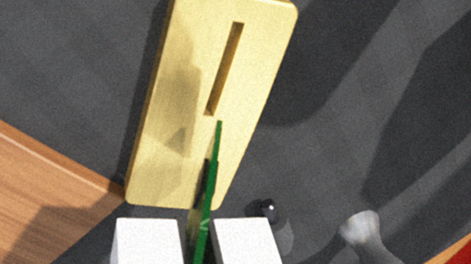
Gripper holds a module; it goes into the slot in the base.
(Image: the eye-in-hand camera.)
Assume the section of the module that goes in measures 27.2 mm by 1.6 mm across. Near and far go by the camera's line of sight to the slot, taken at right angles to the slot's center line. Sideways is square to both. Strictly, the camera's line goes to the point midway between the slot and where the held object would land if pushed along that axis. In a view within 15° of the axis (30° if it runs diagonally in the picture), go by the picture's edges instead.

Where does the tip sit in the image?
(208, 153)
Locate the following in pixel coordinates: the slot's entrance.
(223, 71)
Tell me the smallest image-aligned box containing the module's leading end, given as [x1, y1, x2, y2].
[194, 118, 223, 183]
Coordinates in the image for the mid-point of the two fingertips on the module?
(186, 236)
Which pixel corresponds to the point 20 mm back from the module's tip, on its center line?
(197, 215)
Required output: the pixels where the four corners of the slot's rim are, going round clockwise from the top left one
(232, 20), (245, 22), (213, 117), (202, 115)
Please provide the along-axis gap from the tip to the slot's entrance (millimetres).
8.5
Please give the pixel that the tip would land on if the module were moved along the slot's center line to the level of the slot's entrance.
(202, 134)
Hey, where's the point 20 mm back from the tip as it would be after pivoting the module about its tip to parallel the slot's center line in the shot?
(222, 208)
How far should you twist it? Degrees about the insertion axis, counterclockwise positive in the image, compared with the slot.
-3.8
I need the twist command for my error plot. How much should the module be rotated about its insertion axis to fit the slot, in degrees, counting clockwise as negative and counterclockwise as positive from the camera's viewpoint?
-3.8°
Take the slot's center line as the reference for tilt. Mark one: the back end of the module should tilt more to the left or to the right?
right
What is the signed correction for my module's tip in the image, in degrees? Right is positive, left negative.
-17.6°
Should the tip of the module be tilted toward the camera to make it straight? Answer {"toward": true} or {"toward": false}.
{"toward": false}
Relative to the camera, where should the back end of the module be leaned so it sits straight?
Toward the camera
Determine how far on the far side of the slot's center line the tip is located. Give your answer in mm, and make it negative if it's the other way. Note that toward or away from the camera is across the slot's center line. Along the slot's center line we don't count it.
18.0
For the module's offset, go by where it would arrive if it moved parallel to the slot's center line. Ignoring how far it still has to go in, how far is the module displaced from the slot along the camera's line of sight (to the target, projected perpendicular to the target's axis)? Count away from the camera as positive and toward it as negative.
+18.0 mm
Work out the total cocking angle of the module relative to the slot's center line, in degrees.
17.7
